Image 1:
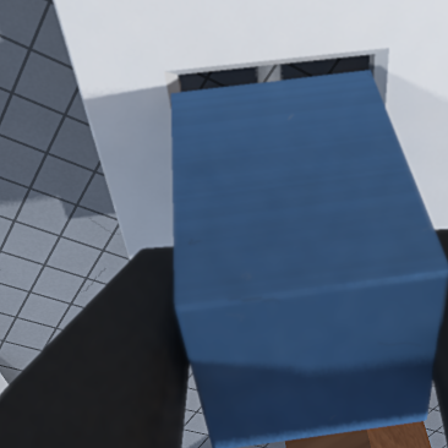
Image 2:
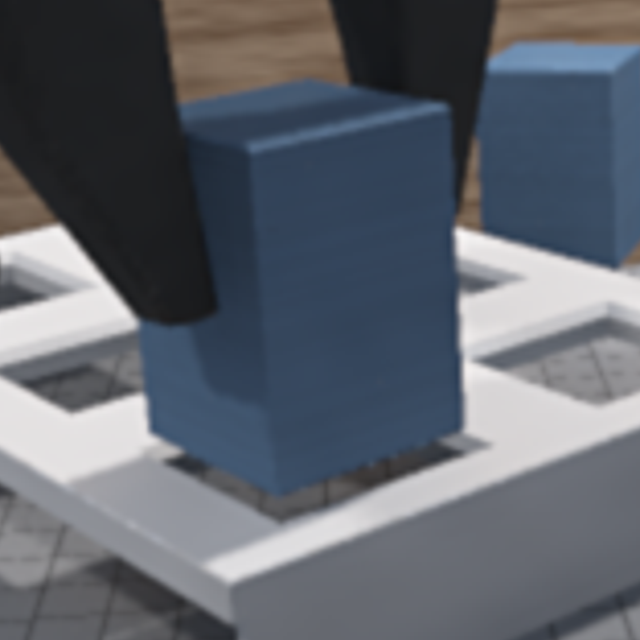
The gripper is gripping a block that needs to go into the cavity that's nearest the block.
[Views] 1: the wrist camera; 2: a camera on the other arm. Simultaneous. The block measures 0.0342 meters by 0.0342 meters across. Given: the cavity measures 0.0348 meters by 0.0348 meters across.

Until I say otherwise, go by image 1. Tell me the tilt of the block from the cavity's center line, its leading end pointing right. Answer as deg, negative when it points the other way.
0

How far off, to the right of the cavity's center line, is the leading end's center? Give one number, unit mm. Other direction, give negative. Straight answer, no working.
-1.3

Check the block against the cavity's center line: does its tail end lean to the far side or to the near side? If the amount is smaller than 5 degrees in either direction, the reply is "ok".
ok

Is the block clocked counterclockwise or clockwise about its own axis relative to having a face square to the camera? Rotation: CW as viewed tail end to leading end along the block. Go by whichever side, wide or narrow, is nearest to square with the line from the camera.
clockwise

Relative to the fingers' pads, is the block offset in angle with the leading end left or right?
left
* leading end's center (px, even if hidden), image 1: (277, 160)
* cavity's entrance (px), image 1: (283, 152)
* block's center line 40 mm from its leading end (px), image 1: (308, 321)
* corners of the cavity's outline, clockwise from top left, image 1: (177, 80), (377, 59), (369, 210), (204, 230)
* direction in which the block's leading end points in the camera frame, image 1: [-0.13, -0.71, 0.69]
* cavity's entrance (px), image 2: (314, 447)
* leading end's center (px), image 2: (306, 434)
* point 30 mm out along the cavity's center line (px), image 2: (300, 255)
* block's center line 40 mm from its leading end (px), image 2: (286, 174)
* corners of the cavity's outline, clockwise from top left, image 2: (155, 449), (340, 389), (477, 445), (284, 515)
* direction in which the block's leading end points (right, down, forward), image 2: [0.05, 0.96, 0.26]
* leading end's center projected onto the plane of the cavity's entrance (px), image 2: (307, 449)
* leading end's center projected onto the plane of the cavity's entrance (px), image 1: (276, 153)
